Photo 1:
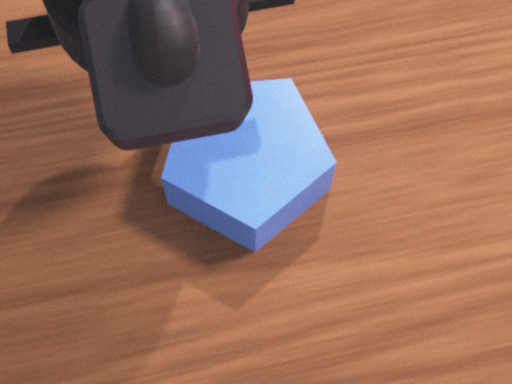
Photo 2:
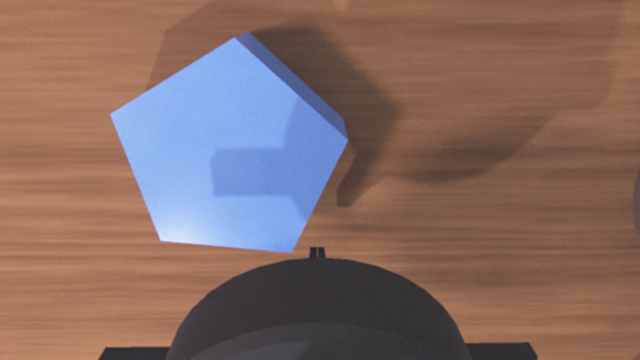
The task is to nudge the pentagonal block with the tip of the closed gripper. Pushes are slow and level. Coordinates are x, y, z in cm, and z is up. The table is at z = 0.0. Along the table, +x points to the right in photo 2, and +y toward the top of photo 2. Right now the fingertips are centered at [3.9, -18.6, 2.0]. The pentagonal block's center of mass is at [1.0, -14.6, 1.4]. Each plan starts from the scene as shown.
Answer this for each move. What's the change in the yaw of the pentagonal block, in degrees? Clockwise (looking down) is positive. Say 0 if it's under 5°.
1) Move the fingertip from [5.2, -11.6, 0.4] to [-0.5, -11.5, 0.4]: -32
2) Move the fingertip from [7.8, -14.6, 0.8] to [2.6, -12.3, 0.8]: -28
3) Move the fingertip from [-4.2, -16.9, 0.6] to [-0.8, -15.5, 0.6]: 0
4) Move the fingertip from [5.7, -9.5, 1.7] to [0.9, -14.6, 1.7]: 0
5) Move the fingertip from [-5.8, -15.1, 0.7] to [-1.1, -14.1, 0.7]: 12
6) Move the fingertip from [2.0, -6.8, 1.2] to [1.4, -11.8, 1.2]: 0
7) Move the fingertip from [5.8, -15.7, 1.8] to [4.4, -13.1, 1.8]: -17
